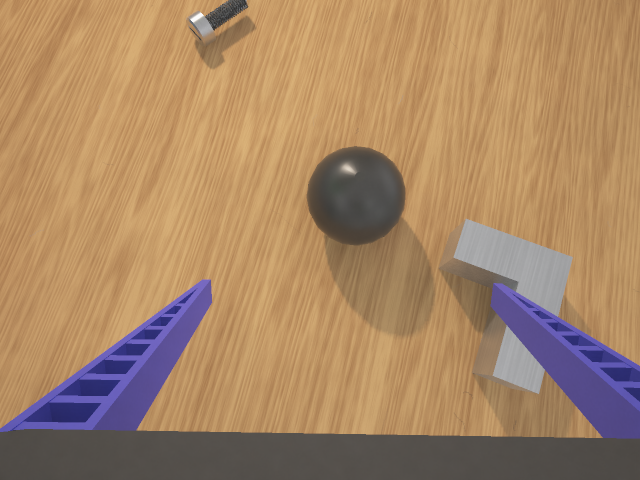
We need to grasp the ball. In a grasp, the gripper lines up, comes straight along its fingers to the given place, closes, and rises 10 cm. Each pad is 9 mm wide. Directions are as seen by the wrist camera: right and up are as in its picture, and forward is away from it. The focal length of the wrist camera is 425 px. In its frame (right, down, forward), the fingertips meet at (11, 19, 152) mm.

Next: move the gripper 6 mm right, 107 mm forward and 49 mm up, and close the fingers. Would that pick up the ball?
Yes.

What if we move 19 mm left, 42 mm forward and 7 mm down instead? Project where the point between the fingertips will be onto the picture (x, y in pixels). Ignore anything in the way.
(302, 295)

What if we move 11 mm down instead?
(351, 324)

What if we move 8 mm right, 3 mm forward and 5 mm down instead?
(372, 305)

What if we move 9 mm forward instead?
(349, 289)

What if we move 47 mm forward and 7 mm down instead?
(343, 296)

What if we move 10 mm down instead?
(351, 322)

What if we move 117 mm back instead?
(457, 472)

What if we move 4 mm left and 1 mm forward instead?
(341, 292)
